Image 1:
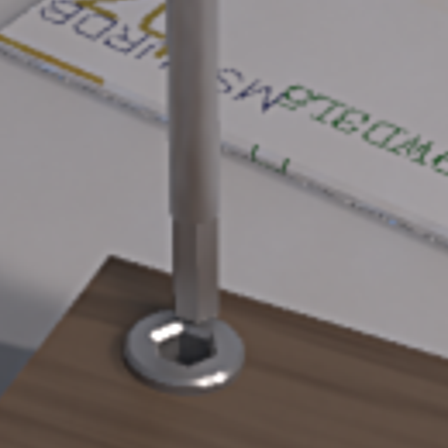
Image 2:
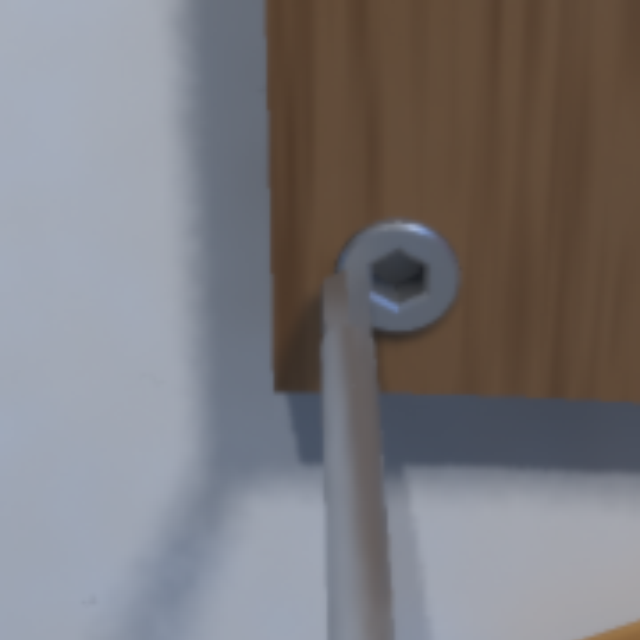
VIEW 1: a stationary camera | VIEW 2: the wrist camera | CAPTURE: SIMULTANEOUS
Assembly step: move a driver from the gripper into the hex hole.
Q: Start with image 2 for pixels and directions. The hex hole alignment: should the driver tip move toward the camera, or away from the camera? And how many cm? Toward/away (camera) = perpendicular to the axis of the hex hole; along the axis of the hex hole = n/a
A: toward, 0.03 cm
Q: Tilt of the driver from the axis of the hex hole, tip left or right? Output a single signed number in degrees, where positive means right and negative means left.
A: 1
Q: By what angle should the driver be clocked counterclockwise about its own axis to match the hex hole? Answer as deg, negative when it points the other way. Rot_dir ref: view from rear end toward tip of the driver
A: 3
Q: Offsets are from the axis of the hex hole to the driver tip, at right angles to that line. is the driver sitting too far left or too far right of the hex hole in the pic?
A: too far left
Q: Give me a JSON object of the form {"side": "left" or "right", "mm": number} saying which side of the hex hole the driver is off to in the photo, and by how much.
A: {"side": "left", "mm": 4.4}
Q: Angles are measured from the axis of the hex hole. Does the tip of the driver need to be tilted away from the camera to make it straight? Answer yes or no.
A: yes
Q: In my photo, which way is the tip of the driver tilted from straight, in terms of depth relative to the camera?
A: Toward the camera
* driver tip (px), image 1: (196,310)
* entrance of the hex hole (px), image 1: (184,344)
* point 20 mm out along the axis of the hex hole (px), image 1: (203,145)
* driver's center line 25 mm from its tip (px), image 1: (192,51)
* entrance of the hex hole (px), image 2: (398,280)
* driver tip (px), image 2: (344,290)
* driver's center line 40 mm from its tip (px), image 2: (358,575)
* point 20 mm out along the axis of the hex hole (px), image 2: (414,381)
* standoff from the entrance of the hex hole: 0.03 cm
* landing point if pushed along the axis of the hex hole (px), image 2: (344,288)
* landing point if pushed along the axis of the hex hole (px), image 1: (195,313)
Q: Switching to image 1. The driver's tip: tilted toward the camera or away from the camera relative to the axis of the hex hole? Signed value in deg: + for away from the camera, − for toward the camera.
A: -2
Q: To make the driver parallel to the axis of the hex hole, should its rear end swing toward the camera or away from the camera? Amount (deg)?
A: toward, 2 degrees
